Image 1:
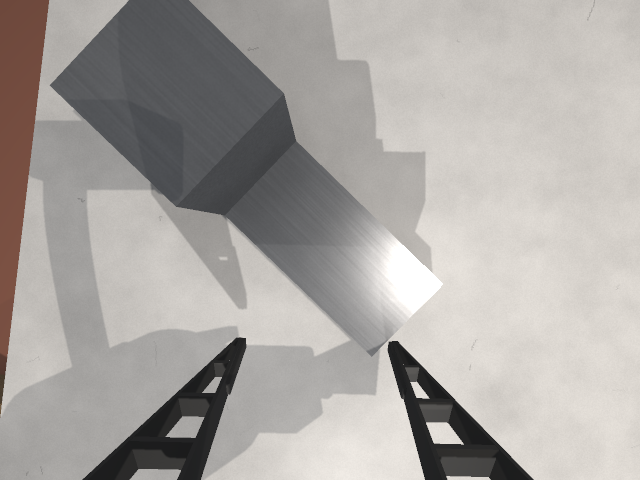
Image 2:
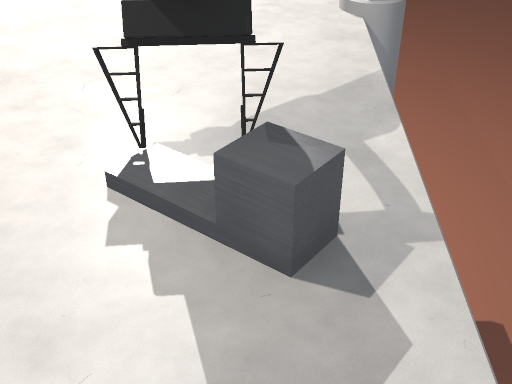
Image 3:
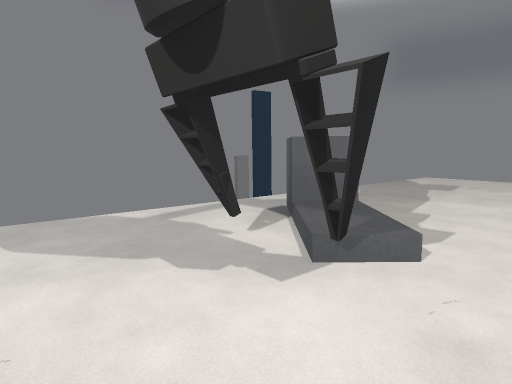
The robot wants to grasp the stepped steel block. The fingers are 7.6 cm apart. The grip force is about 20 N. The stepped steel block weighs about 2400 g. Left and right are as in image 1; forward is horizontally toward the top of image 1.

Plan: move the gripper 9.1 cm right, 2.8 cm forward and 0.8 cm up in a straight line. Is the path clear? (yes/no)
yes
